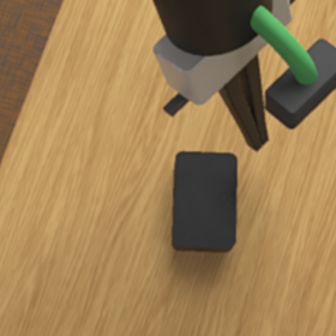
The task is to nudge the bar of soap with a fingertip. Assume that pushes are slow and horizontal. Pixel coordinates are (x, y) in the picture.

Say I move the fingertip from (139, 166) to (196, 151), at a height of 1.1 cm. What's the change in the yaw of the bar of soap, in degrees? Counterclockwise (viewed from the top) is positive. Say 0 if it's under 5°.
-21
